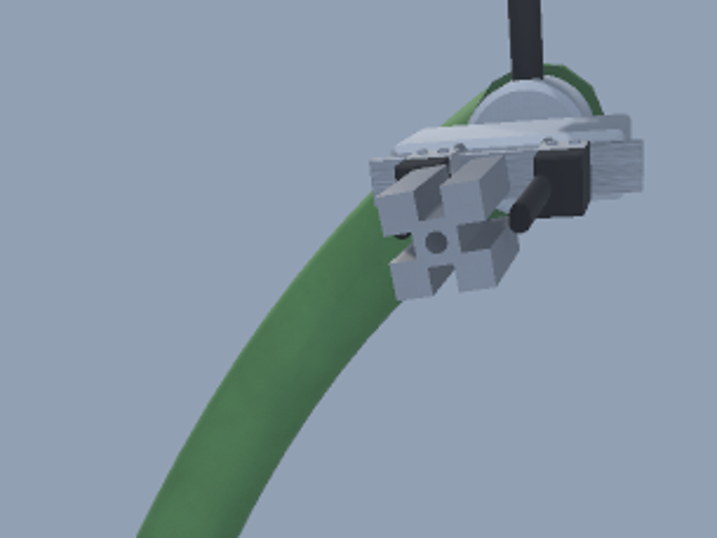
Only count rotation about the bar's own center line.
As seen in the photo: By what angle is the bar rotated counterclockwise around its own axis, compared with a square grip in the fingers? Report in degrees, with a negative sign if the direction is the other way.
+6
